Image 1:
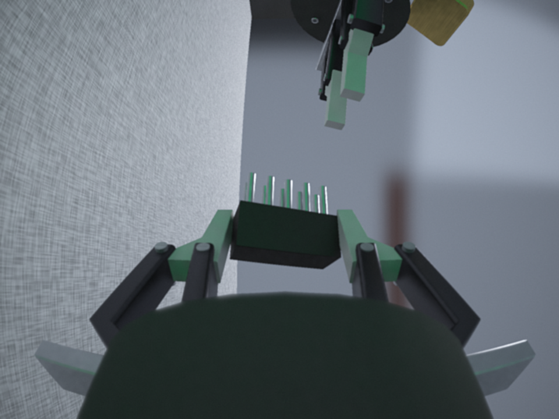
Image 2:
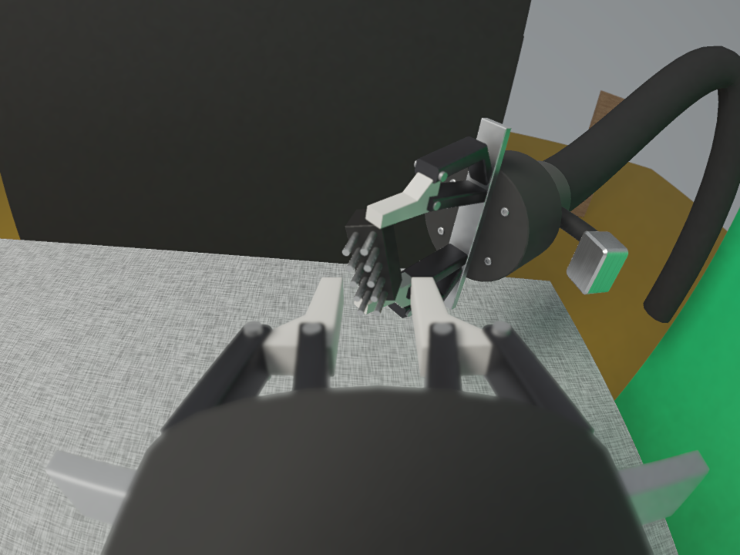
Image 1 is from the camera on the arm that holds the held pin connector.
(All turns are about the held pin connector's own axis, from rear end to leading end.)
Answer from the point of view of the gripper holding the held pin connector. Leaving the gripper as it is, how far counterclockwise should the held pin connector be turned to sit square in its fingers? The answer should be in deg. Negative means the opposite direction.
18
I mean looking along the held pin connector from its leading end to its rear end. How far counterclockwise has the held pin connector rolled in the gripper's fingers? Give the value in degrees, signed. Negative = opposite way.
18
